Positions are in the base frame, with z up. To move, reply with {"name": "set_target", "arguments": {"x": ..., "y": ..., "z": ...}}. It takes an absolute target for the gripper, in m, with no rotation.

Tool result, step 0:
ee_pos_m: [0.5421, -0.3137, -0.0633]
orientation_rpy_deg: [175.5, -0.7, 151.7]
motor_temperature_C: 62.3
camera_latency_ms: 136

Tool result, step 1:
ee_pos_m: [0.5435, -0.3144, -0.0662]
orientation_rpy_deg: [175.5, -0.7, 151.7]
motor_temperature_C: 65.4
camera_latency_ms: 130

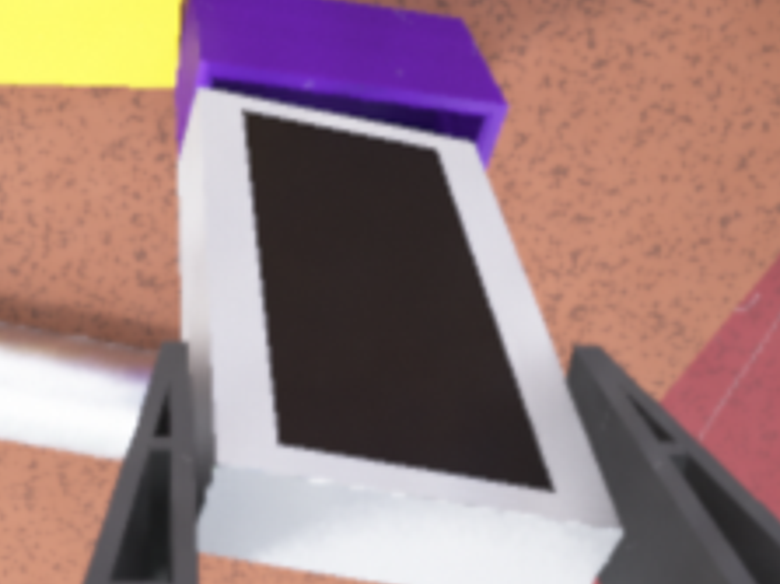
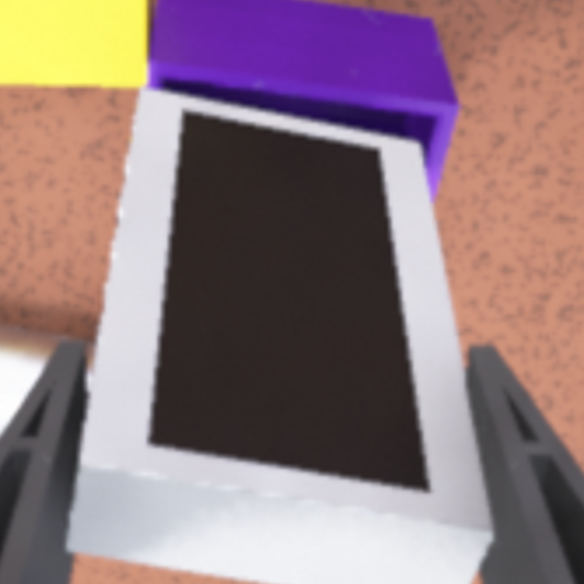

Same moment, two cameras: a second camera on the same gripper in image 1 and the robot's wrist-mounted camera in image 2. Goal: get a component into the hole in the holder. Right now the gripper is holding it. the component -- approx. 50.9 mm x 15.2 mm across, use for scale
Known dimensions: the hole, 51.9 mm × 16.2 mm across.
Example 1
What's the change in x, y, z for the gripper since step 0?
[0.0014, -0.0007, -0.0029]

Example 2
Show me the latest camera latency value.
130 ms

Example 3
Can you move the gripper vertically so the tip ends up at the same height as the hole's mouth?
{"name": "set_target", "arguments": {"x": 0.5435, "y": -0.3144, "z": -0.0769}}
